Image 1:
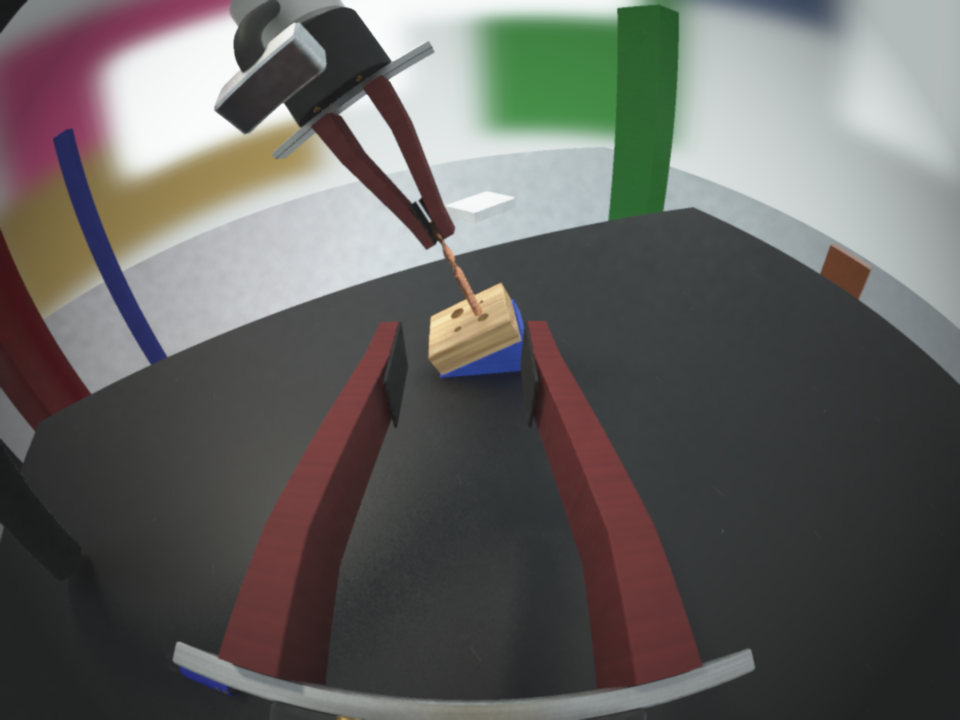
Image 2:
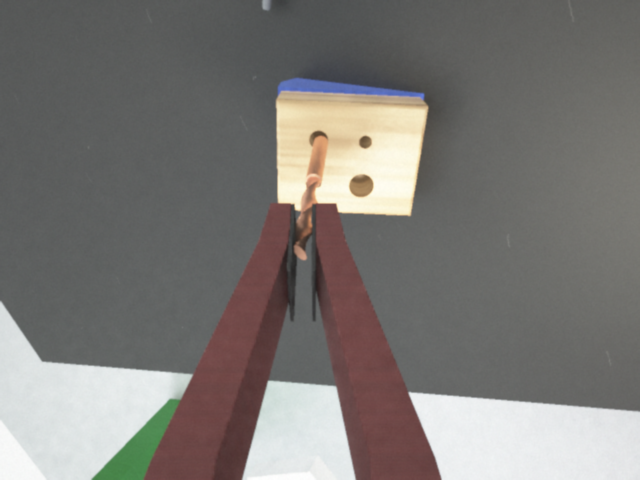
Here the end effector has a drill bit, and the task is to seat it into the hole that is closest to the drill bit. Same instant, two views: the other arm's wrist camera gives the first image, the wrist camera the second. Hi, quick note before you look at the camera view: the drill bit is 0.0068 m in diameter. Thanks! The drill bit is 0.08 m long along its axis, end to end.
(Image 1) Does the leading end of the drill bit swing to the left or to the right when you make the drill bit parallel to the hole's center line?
Right
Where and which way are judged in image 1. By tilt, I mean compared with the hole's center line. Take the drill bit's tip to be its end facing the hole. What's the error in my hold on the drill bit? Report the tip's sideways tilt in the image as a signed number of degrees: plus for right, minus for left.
-5.4°
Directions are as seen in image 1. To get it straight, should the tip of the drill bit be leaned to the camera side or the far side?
Lean it 8.3° to the far side.
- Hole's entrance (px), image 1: (483, 317)
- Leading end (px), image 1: (478, 313)
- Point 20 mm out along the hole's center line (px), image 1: (470, 298)
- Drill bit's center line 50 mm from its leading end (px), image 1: (449, 257)
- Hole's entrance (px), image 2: (318, 140)
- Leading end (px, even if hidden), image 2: (321, 142)
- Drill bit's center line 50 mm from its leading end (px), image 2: (309, 201)
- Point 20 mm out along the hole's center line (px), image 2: (317, 153)
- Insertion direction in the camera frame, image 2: [0.02, -0.51, 0.86]
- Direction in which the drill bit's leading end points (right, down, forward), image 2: [0.08, -0.64, 0.76]
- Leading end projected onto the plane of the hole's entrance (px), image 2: (321, 139)
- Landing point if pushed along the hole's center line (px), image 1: (481, 318)
